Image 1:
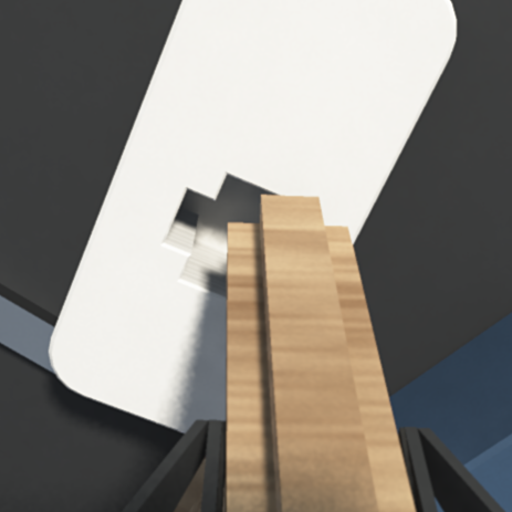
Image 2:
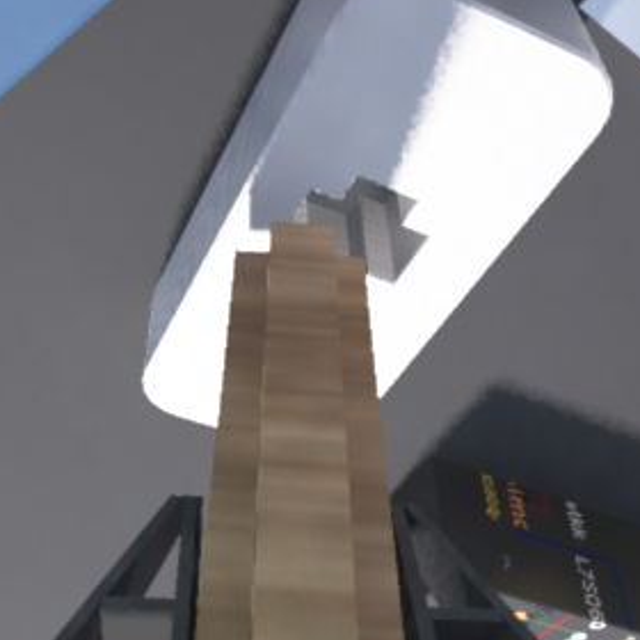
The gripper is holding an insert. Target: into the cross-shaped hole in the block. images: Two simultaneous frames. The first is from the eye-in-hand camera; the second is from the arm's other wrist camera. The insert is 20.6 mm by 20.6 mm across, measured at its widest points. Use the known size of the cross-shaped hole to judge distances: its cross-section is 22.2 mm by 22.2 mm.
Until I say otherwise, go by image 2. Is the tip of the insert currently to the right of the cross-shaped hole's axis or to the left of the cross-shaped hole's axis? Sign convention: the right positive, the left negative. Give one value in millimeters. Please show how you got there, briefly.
Tip at (297, 278), cross-shaped hole at (355, 239)
Gap along the axis ≈ 8.0 mm
Pushed straight in, it lands at (295, 246)
Its miss has a component of 59.7 px to the left
Scale that way ≈ 6.03 px/mm
Offset = 59.7 / 6.03 = 9.9 mm
Final answer: -9.9
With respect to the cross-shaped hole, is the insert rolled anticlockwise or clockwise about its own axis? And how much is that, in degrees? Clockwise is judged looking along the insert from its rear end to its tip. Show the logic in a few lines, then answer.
Across its tip, its midline runs from (233, 274) to (360, 282)
Matched to the cross-shaped hole, that would run from (238, 254) to (353, 301)
So it's rolled about 21° anticlockwise
Final answer: Anticlockwise, 21 degrees
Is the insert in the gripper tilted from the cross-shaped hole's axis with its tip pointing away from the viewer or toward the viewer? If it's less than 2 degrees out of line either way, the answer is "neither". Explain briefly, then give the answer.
If it were straight, the insert would be seen about 41° from end-on
It's seen about 33° from end-on
Its rear end leans 41 - 33 = 8° toward the viewer, so its tip points away from the viewer
Final answer: Away
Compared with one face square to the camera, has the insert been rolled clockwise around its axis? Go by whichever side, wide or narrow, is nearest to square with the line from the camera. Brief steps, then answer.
Across its tip, its midline runs from (233, 274) to (360, 282)
Square to the camera, that would run from (233, 278) to (361, 278)
So it's rolled about 5° clockwise
Final answer: Yes
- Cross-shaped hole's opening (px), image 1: (231, 240)
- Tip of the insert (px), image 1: (286, 248)
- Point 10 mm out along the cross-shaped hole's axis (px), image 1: (229, 261)
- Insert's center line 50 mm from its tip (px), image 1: (307, 440)
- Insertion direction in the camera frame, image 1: [-0.01, -0.41, 0.91]
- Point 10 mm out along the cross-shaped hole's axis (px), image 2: (359, 279)
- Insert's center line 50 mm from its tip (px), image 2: (296, 506)
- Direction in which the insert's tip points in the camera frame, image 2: [0.04, -0.62, 0.78]
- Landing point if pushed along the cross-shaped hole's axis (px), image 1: (285, 232)
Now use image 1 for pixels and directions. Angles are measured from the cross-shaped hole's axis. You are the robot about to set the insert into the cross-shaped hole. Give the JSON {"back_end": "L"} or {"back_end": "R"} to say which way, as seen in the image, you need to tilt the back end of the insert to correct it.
{"back_end": "L"}
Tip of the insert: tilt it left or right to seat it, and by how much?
Right by 2°
